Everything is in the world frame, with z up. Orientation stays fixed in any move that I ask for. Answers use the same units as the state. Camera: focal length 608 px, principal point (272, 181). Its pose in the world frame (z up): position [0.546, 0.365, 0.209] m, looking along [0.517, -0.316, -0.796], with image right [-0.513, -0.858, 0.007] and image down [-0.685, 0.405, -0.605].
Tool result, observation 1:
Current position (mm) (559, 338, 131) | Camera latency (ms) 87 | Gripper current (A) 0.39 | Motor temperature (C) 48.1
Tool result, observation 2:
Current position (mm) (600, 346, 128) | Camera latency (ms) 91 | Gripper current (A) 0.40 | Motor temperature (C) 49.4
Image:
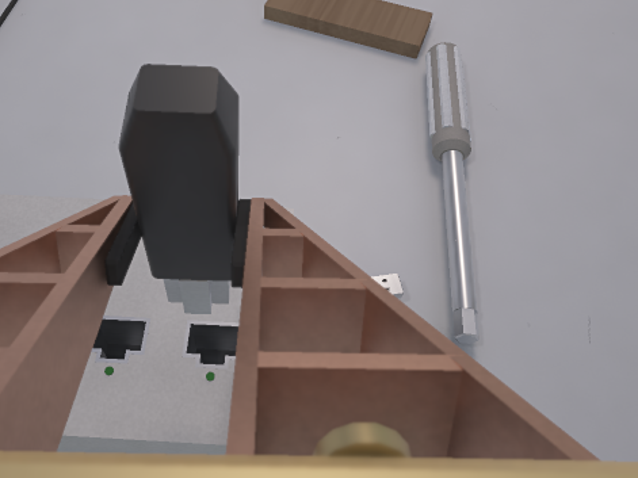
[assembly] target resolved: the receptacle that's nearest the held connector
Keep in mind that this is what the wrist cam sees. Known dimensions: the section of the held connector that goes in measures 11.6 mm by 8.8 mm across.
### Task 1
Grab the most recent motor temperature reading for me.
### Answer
49.4 C

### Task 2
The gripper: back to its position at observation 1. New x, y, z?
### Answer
(559, 338, 131)

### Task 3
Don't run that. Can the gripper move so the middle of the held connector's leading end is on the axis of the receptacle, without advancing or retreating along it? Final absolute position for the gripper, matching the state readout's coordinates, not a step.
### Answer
(600, 345, 128)
